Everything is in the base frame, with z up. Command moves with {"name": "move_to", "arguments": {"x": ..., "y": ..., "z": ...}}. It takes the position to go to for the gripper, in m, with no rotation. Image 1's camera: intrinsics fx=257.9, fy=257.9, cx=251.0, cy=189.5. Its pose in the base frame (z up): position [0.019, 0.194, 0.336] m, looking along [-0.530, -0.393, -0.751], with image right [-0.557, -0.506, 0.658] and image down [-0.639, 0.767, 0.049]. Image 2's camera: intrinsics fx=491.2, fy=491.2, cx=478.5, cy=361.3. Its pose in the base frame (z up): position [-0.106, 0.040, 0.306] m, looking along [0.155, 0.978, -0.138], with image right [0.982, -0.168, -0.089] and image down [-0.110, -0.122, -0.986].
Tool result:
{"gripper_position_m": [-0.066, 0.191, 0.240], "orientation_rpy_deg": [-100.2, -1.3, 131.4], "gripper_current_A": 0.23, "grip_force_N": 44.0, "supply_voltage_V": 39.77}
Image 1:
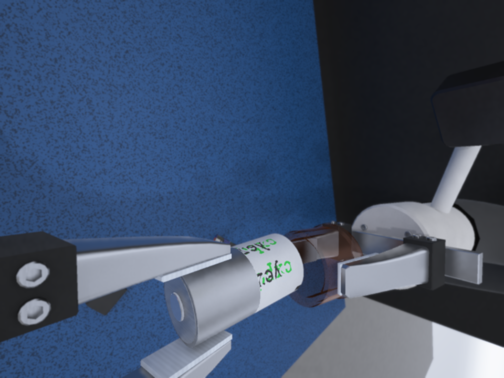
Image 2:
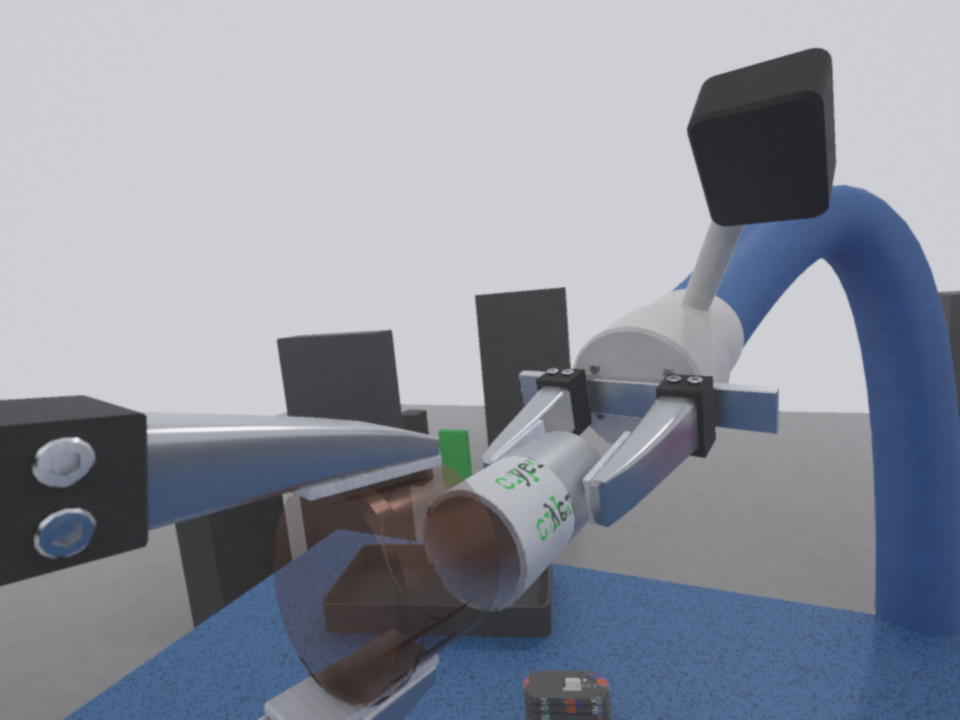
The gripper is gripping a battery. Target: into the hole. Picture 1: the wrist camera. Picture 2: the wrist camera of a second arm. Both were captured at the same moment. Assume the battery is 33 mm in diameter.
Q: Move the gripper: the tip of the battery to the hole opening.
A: {"name": "move_to", "arguments": {"x": -0.076, "y": 0.188, "z": 0.246}}
